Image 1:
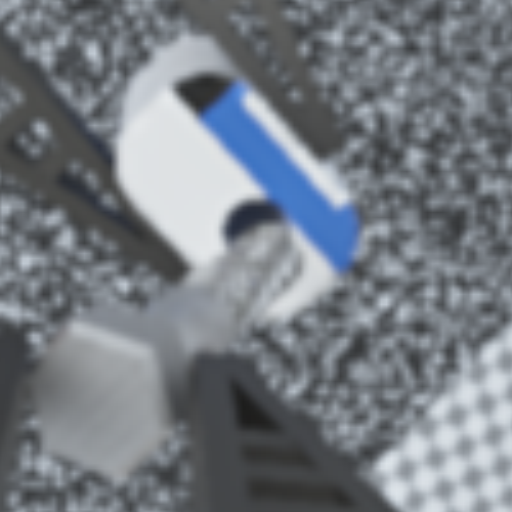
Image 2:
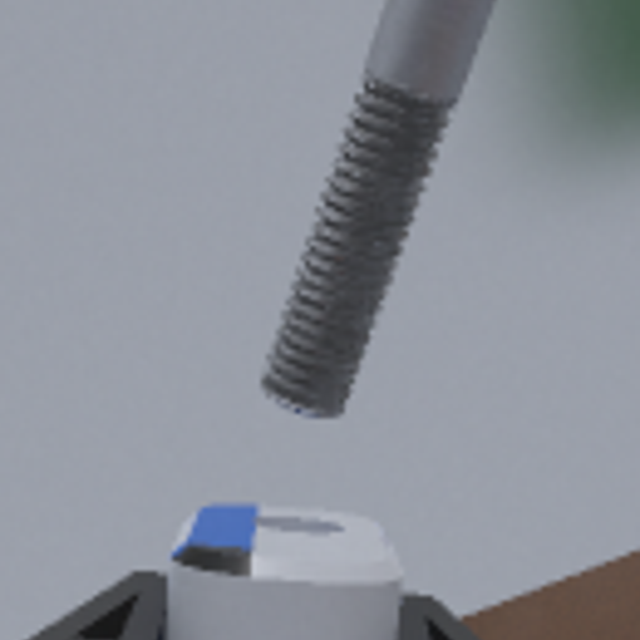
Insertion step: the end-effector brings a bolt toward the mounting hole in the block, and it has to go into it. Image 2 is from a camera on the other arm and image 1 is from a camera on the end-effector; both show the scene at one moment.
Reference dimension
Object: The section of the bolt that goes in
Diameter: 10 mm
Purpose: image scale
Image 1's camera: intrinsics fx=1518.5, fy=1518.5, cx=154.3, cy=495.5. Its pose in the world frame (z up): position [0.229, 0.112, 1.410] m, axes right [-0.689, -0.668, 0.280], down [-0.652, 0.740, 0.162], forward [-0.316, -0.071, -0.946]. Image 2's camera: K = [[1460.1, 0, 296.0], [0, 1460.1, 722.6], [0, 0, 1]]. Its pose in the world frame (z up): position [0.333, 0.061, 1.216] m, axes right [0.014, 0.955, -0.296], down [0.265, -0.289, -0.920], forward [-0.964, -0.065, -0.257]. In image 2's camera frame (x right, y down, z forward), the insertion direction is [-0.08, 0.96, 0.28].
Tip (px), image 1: (271, 258)
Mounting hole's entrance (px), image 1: (255, 231)
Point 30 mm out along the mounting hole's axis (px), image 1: (269, 289)
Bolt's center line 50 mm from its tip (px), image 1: (143, 362)
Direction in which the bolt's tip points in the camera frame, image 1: [0.35, -0.37, 0.86]
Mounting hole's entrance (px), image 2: (297, 524)
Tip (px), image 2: (300, 399)
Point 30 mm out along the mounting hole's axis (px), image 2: (321, 237)
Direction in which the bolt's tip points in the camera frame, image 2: [-0.32, 0.80, 0.50]
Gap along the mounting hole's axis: 13.3 mm
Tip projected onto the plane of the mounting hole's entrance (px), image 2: (290, 522)
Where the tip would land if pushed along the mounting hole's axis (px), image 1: (265, 233)

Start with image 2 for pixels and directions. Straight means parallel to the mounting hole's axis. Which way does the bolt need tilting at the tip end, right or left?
Right

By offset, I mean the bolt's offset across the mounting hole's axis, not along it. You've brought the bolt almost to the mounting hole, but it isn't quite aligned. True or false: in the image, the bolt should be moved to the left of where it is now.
False

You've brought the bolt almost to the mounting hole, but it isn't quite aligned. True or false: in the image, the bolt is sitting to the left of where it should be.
True

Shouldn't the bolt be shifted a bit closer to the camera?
Yes

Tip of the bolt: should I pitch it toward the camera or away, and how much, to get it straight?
Toward, 15.0°

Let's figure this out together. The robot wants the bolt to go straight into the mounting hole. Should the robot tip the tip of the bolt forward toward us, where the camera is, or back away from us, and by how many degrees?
Forward toward us, 15.0 degrees.
